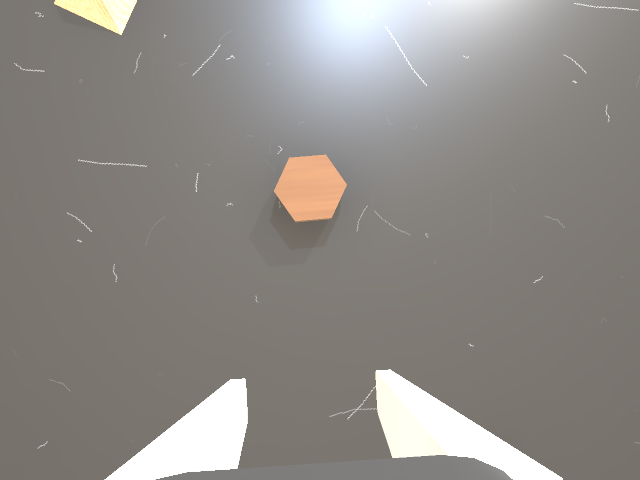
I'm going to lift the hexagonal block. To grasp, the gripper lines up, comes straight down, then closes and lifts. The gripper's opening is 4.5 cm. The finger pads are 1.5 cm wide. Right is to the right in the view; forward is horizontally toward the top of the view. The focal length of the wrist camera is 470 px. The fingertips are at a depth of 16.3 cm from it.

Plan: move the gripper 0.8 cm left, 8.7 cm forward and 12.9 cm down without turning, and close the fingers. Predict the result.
A finger hits the hexagonal block on the way in.

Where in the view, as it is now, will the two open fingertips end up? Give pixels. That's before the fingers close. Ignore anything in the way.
(259, 185) and (331, 182)

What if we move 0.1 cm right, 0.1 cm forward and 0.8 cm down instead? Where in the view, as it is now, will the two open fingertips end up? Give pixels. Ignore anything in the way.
(252, 390) and (375, 382)

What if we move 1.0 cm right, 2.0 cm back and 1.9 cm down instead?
(279, 434) and (395, 426)

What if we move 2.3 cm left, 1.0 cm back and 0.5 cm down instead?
(183, 424) and (310, 416)

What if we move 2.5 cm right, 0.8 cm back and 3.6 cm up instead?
(322, 475) and (485, 464)

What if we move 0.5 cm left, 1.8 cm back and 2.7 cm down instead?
(242, 420) and (353, 413)

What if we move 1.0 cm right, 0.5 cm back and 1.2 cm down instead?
(276, 401) and (397, 394)
